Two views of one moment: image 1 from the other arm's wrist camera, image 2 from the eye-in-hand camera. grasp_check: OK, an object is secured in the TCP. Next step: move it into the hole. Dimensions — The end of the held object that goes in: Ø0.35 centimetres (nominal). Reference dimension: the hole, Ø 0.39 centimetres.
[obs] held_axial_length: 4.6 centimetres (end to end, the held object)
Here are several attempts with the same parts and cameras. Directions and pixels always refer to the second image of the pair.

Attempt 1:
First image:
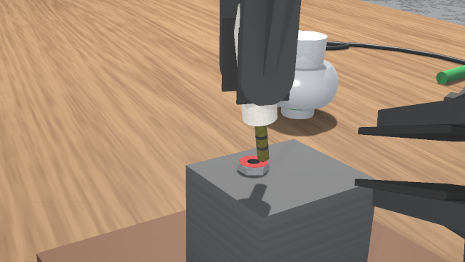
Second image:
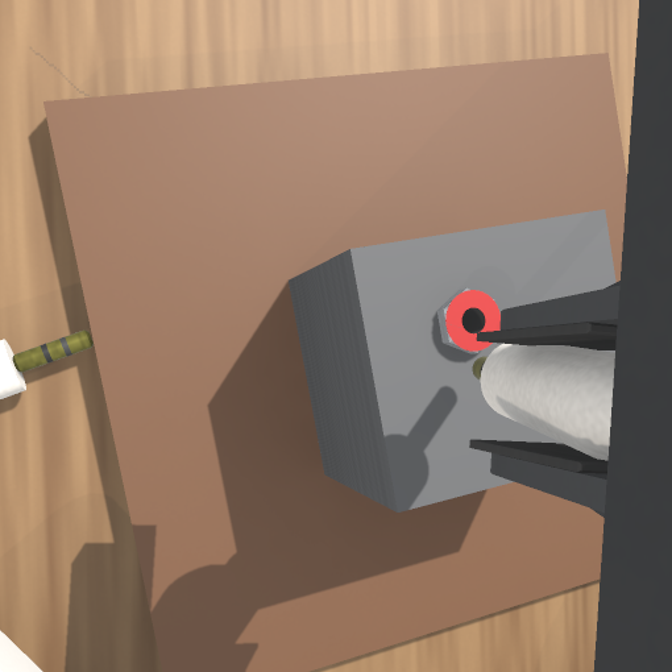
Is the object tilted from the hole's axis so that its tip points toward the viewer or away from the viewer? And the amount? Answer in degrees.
Away, 10 degrees
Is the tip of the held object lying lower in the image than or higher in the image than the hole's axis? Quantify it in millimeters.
Lower, 7 mm
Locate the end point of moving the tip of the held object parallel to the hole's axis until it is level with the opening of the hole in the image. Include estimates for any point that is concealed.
[471, 368]

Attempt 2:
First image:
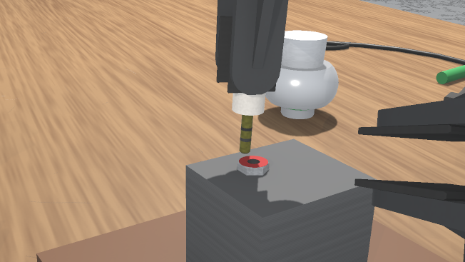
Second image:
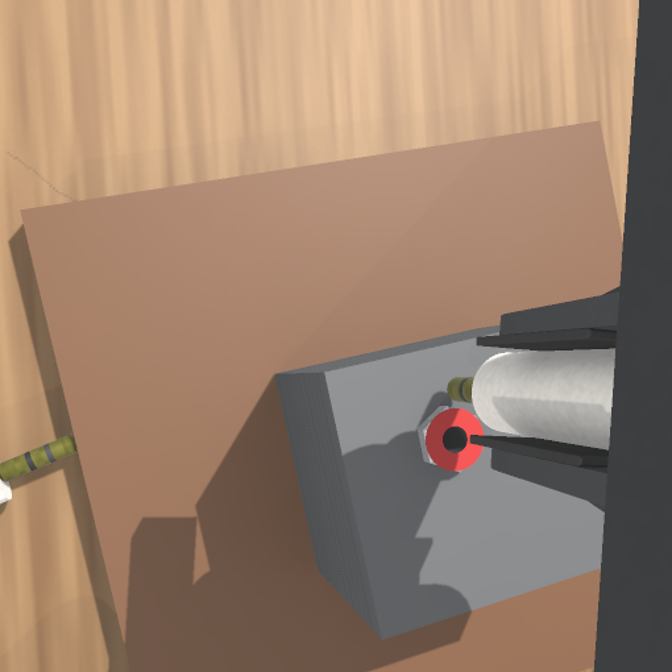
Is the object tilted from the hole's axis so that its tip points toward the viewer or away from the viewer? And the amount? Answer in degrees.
Toward, 2 degrees
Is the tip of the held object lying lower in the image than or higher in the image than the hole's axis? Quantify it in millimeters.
Higher, 7 mm
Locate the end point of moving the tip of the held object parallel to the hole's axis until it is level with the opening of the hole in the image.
[456, 389]

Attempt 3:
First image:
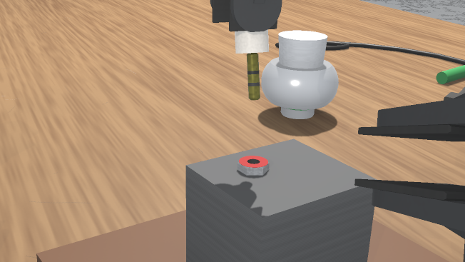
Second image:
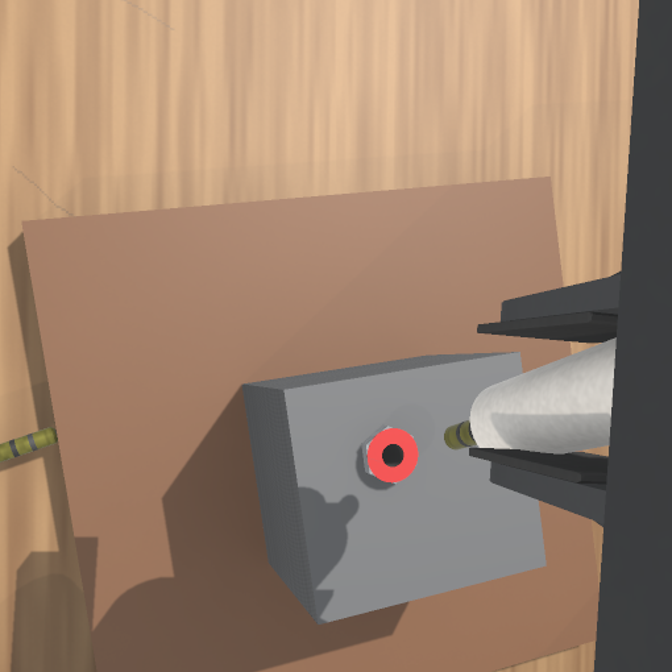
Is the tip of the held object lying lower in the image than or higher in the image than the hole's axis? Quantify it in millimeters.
Higher, 5 mm
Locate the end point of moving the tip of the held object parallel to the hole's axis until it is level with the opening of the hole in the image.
[403, 427]
